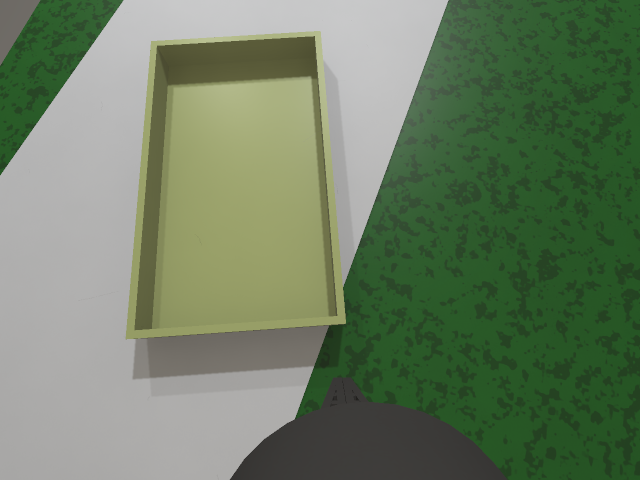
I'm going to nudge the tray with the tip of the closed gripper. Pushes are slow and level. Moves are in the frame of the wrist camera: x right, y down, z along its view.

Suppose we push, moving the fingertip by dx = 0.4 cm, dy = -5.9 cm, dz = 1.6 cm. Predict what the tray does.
It slides, and turns counterclockwise by about 10° (seen from above).

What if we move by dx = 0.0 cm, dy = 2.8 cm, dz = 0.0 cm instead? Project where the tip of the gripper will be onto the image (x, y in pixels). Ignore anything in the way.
(342, 440)

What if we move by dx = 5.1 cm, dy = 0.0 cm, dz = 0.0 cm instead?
(444, 384)

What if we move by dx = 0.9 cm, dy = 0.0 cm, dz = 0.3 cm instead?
(359, 381)
